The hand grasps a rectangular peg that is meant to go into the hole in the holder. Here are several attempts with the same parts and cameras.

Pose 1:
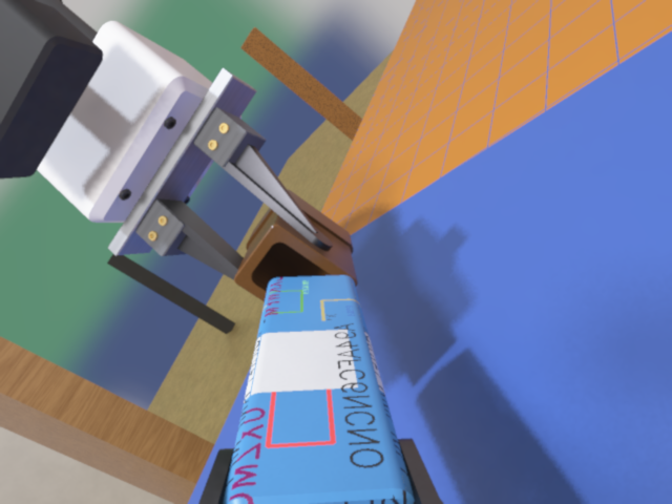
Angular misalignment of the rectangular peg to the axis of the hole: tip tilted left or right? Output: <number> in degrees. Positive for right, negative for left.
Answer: -1

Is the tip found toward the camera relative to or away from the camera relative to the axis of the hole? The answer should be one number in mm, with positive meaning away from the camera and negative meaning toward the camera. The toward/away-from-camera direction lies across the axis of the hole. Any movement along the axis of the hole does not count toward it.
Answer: +3.3

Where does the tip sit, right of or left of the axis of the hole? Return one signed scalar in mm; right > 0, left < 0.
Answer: +6.1

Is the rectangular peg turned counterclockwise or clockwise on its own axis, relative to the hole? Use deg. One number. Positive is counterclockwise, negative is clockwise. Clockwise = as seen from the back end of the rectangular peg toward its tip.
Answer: +38

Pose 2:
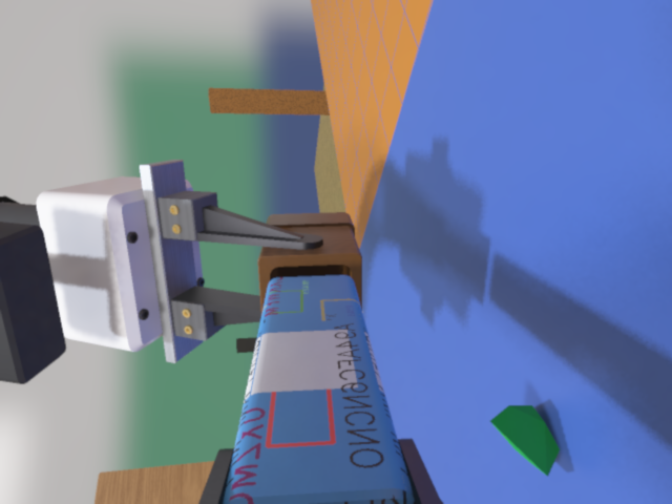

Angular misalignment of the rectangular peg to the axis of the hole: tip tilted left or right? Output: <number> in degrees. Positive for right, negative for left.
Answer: 0

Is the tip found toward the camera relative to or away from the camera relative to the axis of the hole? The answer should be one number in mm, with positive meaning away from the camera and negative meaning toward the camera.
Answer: 0.0

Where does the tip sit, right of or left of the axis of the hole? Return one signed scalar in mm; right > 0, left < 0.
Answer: 0.0

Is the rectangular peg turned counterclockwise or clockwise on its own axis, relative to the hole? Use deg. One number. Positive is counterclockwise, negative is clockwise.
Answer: 0

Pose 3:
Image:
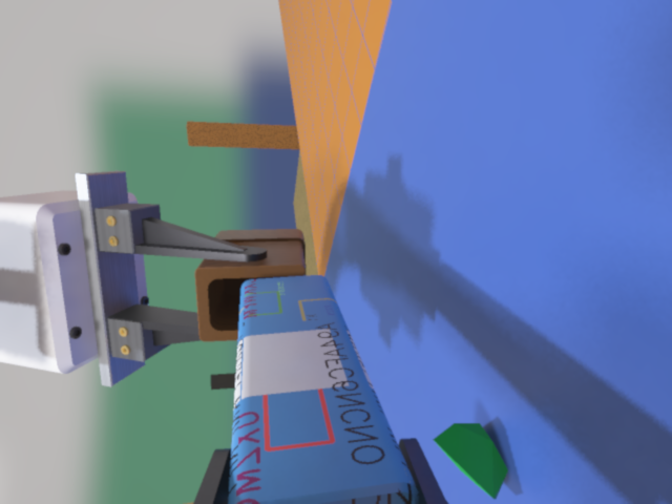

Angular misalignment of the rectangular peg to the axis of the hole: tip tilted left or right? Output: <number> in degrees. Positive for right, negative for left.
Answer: -4

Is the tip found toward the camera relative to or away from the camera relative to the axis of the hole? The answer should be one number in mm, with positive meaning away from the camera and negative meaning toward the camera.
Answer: -2.9

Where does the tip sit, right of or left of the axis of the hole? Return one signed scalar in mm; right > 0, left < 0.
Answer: +11.8

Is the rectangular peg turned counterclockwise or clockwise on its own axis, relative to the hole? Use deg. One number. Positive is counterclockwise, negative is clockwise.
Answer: +1

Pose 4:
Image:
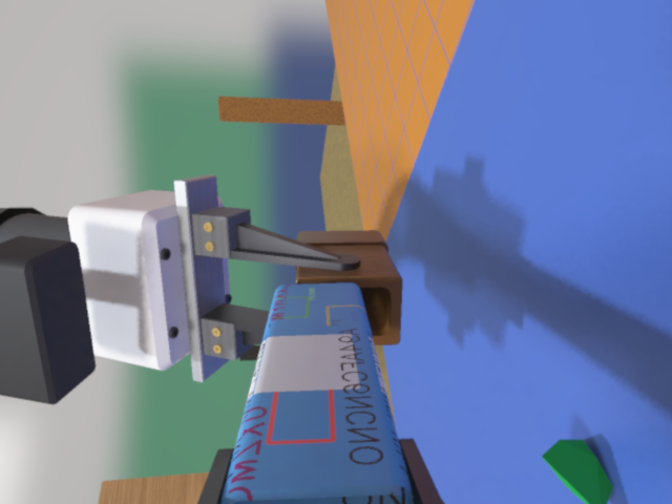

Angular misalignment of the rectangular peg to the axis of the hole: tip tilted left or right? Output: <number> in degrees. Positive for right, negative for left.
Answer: +1

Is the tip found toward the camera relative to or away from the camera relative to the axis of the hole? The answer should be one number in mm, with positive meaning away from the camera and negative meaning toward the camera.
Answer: -4.4

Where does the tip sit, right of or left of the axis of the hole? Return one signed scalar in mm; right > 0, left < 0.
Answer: -11.1

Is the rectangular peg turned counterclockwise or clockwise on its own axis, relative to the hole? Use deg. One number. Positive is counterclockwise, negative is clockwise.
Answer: +1

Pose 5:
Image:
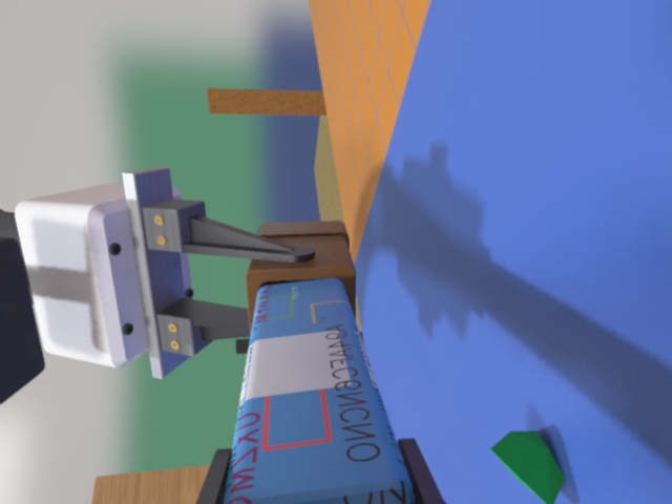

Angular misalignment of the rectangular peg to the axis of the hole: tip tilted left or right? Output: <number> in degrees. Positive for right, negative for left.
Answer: -2

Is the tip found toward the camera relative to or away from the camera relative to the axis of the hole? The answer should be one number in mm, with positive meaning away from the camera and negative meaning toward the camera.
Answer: 0.0

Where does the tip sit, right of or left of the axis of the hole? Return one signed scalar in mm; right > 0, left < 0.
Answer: +0.1

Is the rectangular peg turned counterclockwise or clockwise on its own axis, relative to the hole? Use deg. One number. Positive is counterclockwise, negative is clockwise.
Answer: +4

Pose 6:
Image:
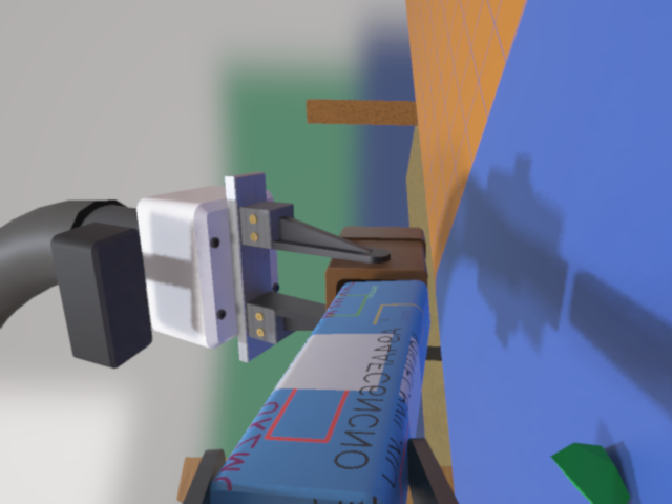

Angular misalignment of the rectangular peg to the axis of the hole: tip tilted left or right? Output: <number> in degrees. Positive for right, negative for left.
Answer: +6

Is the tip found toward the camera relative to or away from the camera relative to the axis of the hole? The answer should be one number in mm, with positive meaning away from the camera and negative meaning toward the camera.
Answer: -4.7

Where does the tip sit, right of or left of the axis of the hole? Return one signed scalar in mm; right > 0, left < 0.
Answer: +3.8

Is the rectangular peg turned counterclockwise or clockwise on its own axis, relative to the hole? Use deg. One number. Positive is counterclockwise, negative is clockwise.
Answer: +6

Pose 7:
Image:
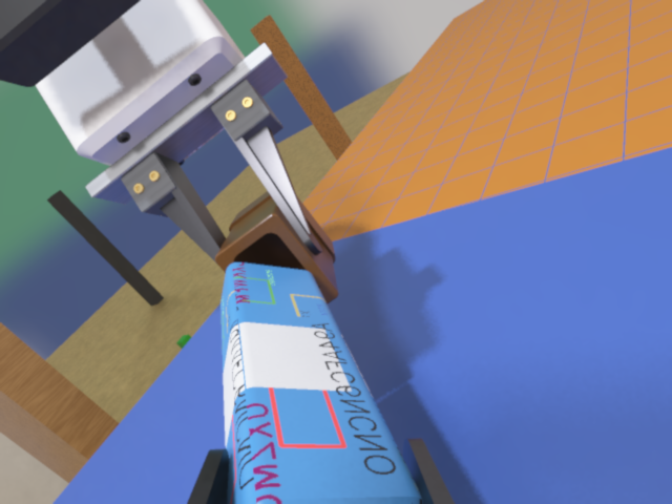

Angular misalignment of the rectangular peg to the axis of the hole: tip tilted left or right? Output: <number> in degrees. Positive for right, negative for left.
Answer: -11

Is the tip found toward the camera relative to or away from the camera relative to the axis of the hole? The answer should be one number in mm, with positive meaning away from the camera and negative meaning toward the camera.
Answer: +3.6

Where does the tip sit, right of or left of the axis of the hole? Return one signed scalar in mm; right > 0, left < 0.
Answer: -2.8

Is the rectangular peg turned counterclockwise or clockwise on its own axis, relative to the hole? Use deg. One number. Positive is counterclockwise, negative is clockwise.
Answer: +41
